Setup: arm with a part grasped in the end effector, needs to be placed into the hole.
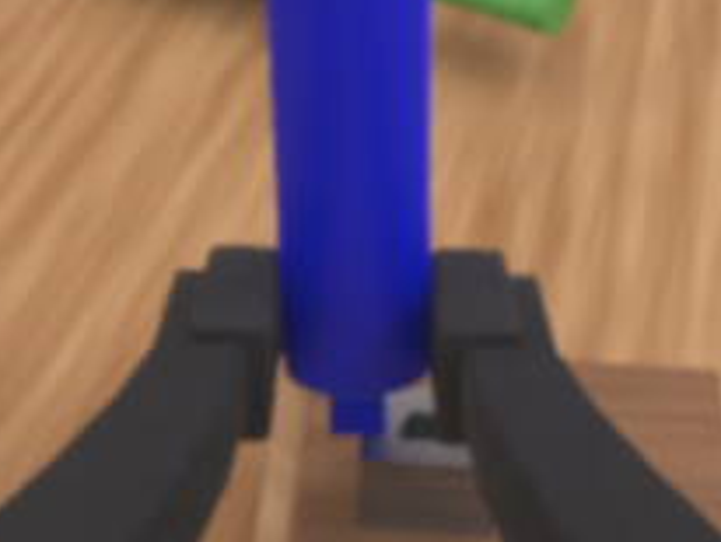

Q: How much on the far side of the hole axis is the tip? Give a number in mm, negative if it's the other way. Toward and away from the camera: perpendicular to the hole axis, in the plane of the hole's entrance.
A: -0.4
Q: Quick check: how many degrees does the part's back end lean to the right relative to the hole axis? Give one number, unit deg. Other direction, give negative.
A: -2
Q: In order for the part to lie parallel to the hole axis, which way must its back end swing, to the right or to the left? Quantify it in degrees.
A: right, 2°
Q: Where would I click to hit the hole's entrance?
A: (429, 426)
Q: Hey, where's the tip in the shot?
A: (358, 424)
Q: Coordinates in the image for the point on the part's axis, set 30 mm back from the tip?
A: (350, 105)
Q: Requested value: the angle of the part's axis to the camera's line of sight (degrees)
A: 50°
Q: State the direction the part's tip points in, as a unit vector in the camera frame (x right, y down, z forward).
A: [0.02, 0.90, 0.44]
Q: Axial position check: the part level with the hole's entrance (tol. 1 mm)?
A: yes
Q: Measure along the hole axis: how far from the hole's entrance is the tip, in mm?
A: 0.2 mm
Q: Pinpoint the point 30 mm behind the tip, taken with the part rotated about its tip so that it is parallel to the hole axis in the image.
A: (365, 104)
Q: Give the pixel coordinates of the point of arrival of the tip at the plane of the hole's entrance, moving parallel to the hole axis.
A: (358, 426)
